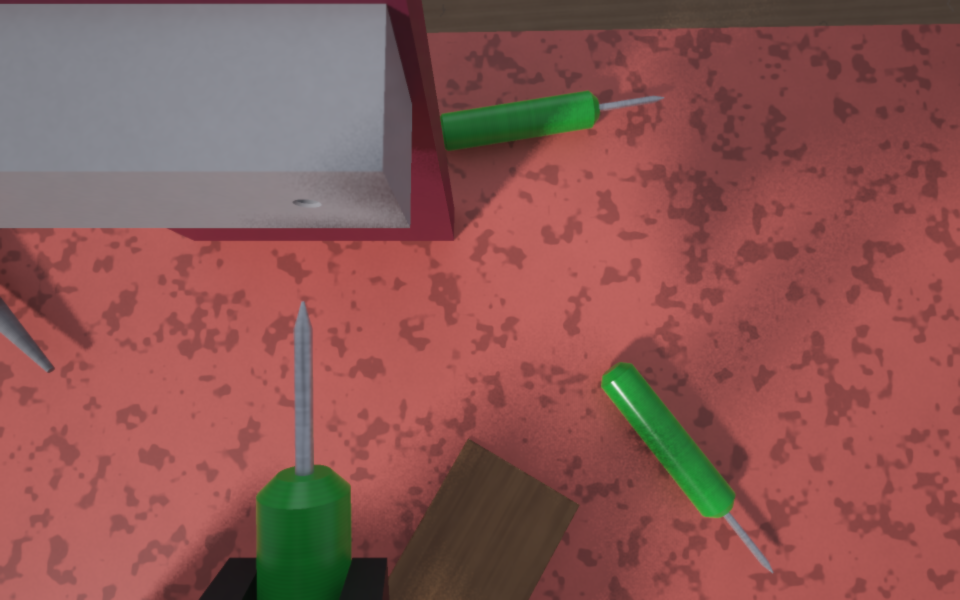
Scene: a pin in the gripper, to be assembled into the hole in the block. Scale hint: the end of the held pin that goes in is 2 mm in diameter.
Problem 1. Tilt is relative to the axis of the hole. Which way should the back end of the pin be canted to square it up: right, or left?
It should be canted left.
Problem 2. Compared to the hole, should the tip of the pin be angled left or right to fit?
Right.
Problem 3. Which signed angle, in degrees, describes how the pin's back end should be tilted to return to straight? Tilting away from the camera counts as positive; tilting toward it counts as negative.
-8°
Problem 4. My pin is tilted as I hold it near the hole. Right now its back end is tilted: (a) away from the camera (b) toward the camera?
a
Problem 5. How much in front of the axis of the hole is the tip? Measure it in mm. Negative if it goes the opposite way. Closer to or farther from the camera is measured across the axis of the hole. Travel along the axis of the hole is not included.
0.1
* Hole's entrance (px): [307, 203]
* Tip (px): [303, 301]
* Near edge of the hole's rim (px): [307, 200]
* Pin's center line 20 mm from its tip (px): [304, 485]
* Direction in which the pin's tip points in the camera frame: [0.00, -1.00, -0.03]
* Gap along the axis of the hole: 10.8 mm
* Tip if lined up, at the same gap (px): [303, 301]
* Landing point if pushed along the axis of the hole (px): [306, 203]
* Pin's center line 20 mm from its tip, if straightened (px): [295, 494]
